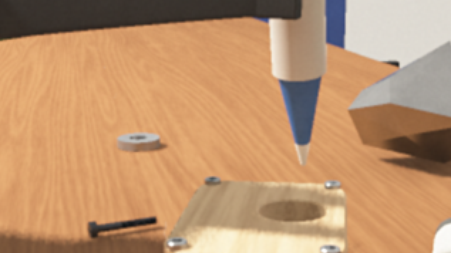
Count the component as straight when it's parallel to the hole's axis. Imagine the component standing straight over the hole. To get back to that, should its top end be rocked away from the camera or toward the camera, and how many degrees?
Away from the camera, 13 degrees.

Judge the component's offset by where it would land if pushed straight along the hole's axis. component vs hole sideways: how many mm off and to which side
4 mm, right

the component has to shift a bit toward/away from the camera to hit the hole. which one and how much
away, 5 mm

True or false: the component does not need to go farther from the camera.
False

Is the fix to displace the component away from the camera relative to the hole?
Yes

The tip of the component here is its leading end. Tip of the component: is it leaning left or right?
Right.

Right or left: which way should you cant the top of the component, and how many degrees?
Right, 3 degrees
